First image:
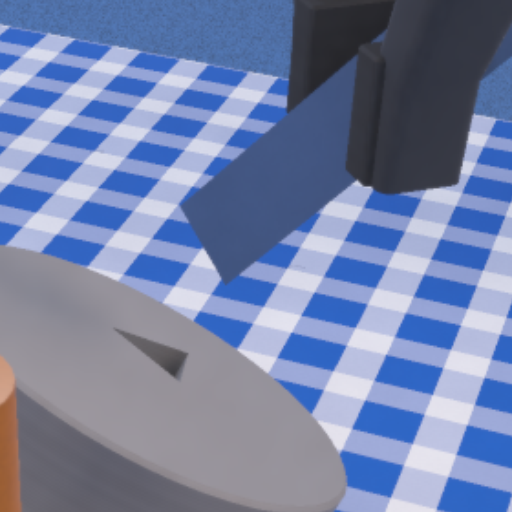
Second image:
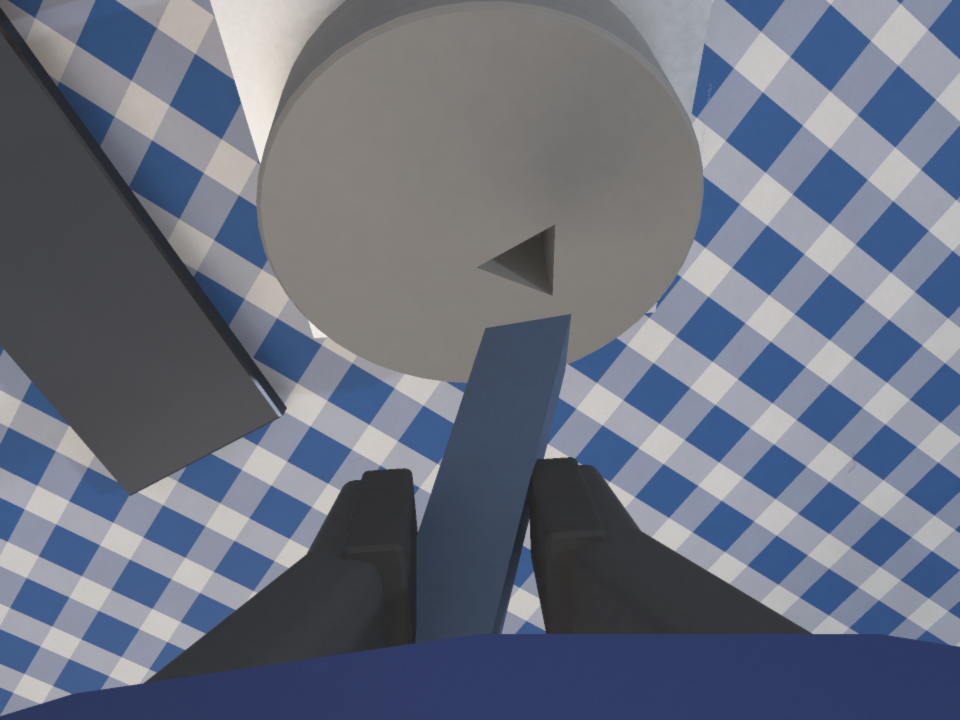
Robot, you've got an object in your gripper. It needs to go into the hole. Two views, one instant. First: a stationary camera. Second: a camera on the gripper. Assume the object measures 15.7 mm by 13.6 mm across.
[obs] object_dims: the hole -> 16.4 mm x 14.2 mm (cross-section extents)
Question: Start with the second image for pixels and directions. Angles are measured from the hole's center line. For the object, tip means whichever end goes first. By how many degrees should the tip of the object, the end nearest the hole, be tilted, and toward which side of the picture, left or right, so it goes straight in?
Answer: 20° to the left
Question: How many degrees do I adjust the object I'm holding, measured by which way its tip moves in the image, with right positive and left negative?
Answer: -20°
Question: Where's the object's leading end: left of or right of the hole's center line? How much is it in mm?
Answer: Left, 0.2 mm
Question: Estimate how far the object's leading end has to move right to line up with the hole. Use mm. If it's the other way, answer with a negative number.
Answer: 0.2
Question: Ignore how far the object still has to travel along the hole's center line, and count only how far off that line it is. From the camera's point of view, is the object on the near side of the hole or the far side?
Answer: The near side.
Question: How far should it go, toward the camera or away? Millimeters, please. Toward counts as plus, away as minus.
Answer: -1.2 mm
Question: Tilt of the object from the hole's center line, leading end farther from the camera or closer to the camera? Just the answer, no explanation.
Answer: Closer
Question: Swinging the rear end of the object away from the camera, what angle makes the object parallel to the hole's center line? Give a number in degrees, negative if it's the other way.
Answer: -8
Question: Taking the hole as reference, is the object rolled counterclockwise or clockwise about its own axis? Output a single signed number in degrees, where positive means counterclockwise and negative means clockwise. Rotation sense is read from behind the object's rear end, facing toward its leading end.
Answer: -1
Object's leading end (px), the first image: [216, 246]
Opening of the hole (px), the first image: [159, 353]
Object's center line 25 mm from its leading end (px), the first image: [333, 150]
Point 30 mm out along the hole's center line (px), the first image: [249, 199]
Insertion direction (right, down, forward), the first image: [-0.44, 0.79, 0.44]
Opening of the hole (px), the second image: [528, 263]
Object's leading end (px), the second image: [540, 338]
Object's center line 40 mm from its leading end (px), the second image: [473, 583]
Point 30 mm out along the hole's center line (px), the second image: [549, 385]
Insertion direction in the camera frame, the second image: [-0.06, -0.71, 0.70]
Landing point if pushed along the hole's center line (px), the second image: [526, 258]
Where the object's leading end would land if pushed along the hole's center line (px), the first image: [155, 352]
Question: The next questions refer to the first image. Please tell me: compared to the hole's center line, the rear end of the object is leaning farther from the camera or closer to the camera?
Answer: Closer
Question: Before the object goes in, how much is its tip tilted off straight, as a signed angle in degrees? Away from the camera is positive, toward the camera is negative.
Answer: +11°
